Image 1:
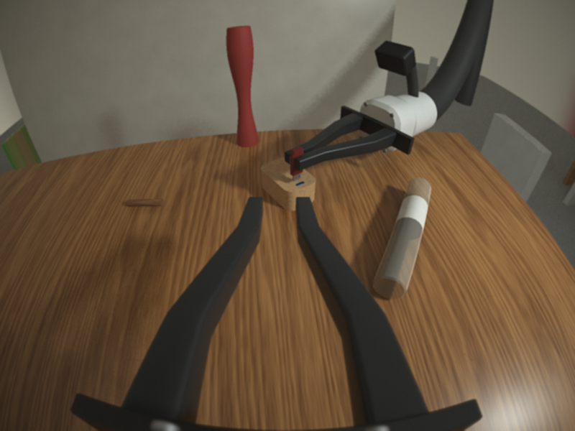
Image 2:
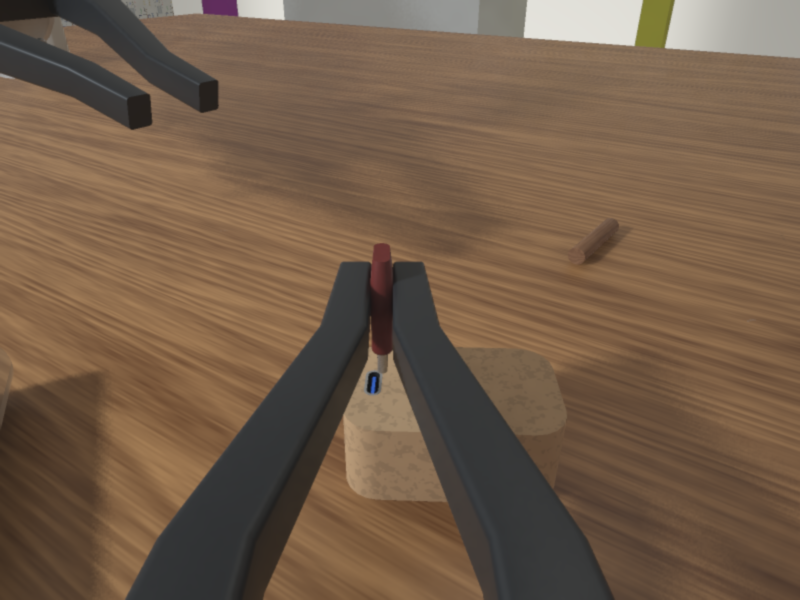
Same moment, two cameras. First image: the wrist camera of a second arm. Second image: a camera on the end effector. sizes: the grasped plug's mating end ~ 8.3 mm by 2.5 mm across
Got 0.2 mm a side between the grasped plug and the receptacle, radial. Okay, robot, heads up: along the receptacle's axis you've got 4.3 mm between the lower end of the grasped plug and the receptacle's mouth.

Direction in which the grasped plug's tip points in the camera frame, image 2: [0.00, 0.87, 0.50]
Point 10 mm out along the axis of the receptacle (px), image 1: [300, 174]
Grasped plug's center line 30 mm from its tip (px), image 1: [297, 149]
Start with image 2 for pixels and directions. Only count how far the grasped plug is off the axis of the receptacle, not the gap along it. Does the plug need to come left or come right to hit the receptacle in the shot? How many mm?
Left, 2 mm
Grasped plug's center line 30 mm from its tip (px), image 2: [381, 255]
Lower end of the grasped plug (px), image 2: [382, 364]
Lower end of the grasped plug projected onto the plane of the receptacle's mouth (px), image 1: [296, 183]
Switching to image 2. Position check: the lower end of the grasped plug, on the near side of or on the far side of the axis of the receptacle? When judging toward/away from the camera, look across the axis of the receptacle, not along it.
Far side
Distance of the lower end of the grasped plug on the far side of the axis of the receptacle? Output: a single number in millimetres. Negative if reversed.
2
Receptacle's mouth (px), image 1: [299, 183]
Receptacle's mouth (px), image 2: [373, 382]
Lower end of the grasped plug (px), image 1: [296, 179]
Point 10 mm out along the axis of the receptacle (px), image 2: [372, 349]
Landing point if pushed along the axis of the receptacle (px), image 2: [382, 377]
